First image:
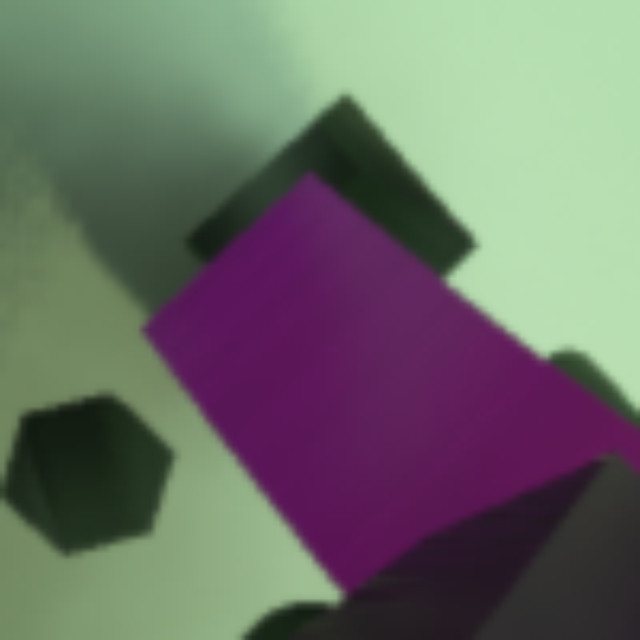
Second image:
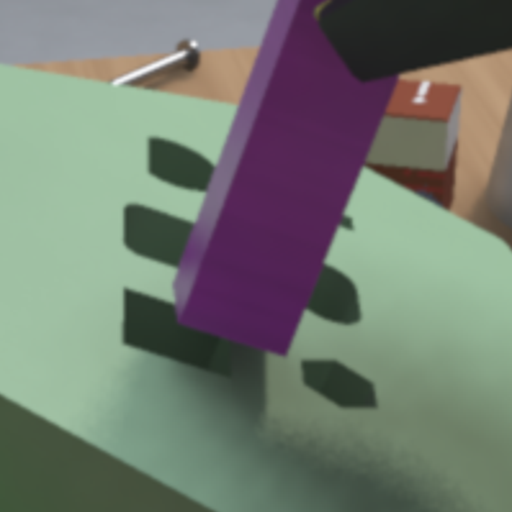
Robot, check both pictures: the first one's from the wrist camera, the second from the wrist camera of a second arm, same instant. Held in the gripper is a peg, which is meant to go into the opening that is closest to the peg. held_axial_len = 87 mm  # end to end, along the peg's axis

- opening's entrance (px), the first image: (335, 244)
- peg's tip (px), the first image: (293, 323)
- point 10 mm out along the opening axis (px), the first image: (378, 279)
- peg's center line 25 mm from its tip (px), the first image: (457, 489)
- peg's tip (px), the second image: (228, 320)
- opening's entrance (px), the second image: (176, 332)
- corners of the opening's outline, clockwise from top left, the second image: (124, 287), (228, 320), (231, 378), (122, 344)
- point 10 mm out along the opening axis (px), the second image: (201, 274)
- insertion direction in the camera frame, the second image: [-0.36, 0.74, 0.56]
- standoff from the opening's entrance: 0.41 cm
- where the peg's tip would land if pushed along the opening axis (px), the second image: (218, 343)
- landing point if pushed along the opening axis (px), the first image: (278, 307)
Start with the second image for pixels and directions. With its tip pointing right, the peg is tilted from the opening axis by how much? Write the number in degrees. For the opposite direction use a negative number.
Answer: 2
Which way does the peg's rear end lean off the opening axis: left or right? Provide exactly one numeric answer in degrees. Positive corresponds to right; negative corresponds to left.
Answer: -2
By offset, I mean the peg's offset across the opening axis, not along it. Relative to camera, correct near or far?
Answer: Near
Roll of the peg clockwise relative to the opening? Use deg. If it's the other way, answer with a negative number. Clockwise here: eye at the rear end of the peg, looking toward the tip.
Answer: 1
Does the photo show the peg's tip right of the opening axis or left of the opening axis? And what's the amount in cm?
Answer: right, 0.61 cm
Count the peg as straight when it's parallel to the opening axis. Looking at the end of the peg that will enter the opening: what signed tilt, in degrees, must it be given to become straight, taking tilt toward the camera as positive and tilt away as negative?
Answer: -10°
